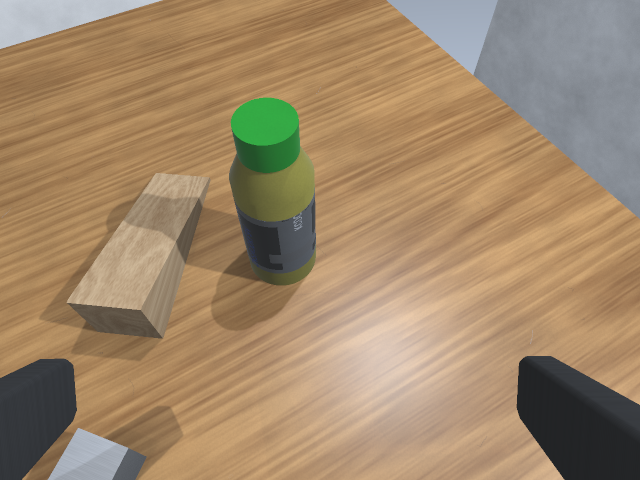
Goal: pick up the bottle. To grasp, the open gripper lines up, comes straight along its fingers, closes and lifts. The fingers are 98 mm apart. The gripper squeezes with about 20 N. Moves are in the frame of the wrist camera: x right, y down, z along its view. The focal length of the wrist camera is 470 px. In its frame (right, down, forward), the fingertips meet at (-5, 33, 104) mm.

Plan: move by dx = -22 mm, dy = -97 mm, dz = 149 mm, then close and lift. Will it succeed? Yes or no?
Yes

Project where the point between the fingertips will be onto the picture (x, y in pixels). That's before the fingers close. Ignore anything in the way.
(269, 121)
